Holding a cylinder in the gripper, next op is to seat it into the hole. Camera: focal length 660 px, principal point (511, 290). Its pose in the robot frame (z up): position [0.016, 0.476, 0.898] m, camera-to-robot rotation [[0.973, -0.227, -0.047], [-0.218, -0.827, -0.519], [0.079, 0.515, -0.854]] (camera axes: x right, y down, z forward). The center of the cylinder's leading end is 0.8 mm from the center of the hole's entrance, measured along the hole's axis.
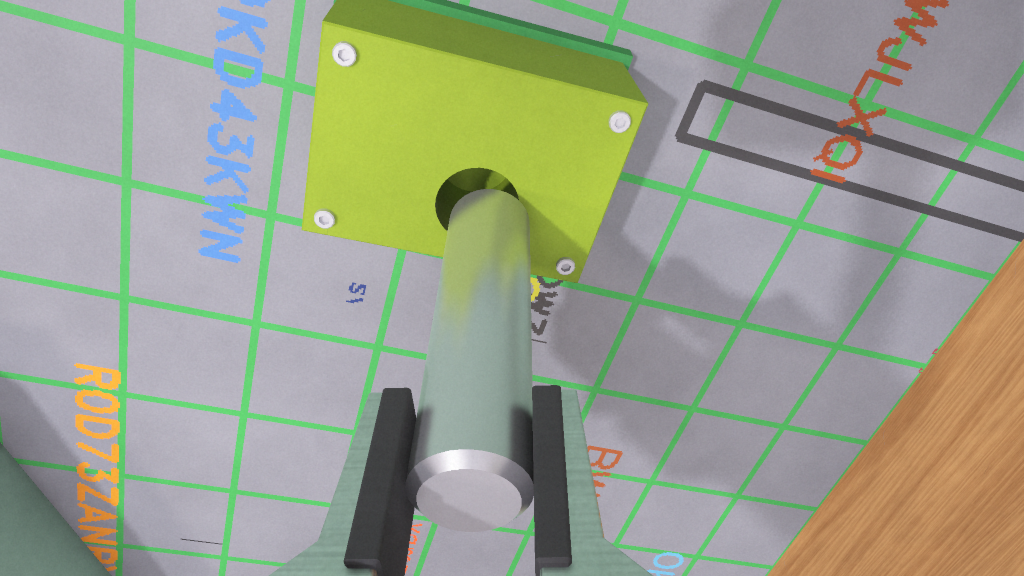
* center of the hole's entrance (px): (477, 206)

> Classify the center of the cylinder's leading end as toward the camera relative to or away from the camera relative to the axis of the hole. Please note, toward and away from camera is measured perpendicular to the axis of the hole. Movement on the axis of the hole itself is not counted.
away

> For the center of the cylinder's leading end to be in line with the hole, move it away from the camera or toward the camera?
toward
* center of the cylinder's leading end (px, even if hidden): (489, 220)

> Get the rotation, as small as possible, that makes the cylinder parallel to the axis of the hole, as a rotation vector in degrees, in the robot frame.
[-1, 4, 0]

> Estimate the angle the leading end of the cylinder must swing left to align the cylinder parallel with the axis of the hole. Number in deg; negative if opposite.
+4

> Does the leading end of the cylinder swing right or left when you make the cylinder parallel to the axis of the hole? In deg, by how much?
left, 4°

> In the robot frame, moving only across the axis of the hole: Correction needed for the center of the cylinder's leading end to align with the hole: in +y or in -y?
+y
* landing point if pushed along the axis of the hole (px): (489, 218)
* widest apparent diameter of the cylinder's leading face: 64 px
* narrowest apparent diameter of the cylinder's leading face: 55 px
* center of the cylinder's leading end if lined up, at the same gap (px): (477, 207)

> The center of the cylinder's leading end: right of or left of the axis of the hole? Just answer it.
right

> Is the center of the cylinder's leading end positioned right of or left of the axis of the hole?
right

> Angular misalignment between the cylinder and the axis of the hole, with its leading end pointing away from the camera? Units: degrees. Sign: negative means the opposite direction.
-2

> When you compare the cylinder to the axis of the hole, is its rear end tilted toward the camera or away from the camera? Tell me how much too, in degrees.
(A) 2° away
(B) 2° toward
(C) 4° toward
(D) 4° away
A
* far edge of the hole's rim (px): (479, 242)
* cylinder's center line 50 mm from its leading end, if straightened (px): (497, 347)
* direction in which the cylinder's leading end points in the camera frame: [0.01, -0.61, 0.79]

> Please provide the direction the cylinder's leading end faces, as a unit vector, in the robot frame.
[0.11, 0.09, -0.99]
